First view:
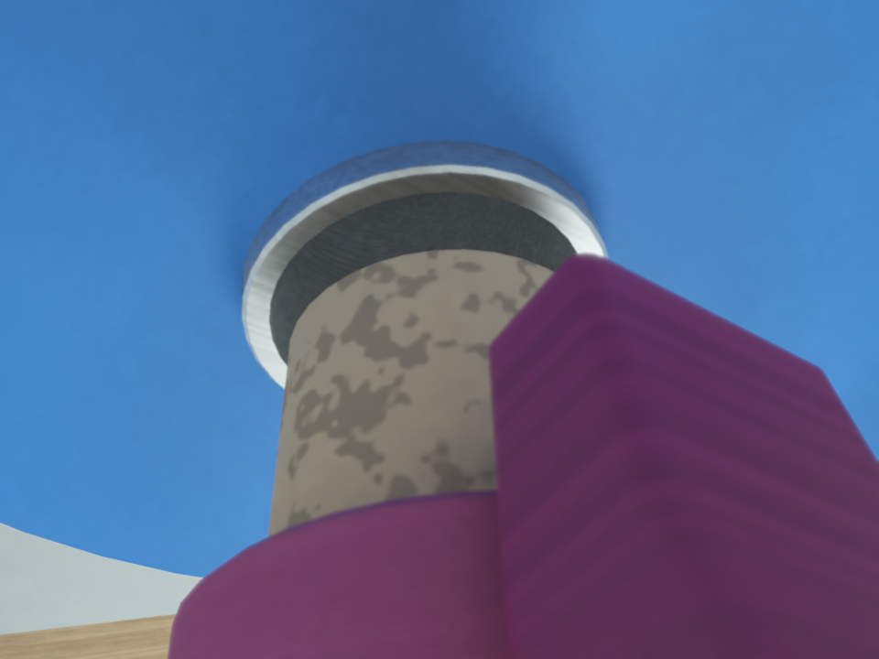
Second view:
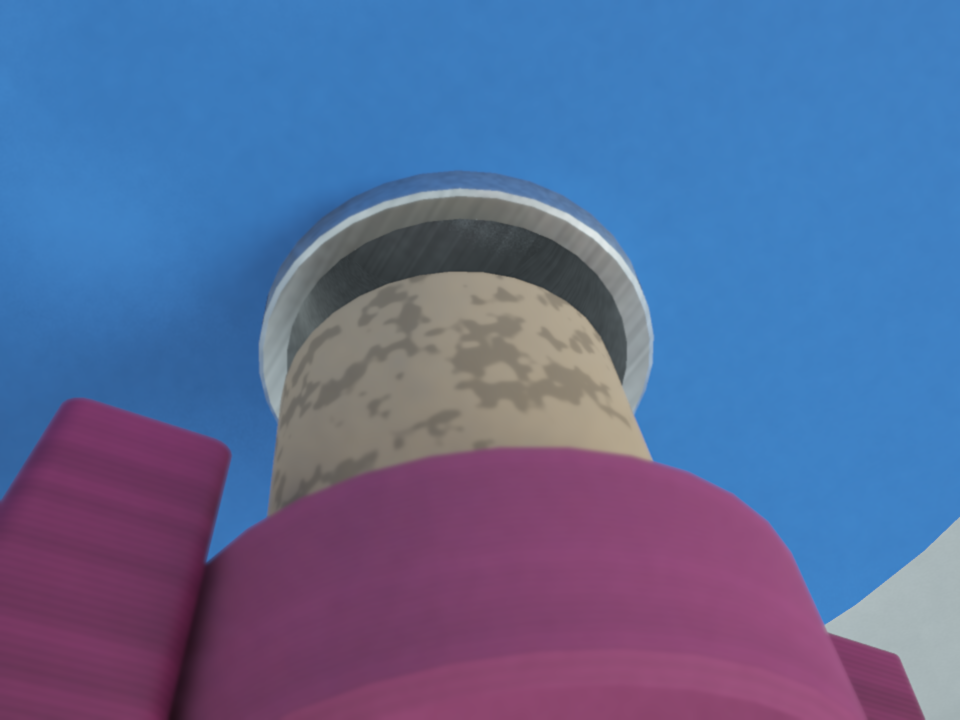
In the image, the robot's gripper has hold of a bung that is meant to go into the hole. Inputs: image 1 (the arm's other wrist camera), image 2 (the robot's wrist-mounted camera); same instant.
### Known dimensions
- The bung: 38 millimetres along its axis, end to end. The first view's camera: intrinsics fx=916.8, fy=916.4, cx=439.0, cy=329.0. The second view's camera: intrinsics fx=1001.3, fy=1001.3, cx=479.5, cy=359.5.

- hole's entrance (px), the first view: (430, 317)
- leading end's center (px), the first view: (445, 359)
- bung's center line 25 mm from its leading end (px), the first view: (467, 643)
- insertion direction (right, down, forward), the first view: [-0.13, -0.73, 0.67]
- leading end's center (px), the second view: (450, 410)
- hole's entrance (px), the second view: (458, 370)
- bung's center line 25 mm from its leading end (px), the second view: (488, 681)
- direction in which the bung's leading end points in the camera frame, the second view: [-0.12, -0.63, 0.77]
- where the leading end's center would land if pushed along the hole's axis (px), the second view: (447, 366)
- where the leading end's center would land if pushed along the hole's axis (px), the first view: (436, 309)
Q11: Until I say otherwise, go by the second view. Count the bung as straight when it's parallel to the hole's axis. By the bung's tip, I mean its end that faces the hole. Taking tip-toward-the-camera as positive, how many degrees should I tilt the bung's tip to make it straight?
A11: -3.9 degrees
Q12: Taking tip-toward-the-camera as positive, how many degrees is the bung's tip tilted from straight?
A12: 3.9 degrees
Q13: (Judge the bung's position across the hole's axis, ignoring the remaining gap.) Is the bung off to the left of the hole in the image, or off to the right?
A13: It's off to the left.
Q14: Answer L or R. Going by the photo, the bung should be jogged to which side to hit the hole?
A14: R
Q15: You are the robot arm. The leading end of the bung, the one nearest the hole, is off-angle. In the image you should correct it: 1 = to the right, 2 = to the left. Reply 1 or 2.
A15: 1
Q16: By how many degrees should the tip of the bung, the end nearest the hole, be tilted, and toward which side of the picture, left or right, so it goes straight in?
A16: 2.6° to the right
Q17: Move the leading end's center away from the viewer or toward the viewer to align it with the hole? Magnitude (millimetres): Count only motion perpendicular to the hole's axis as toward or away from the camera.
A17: away, 1 mm
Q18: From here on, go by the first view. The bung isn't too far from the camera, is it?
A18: No, it isn't.
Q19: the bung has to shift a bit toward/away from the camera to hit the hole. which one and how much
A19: away, 1 mm
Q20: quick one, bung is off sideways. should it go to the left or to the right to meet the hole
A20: to the left
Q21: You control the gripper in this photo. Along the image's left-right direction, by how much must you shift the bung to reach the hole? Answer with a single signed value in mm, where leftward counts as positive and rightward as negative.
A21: +1 mm
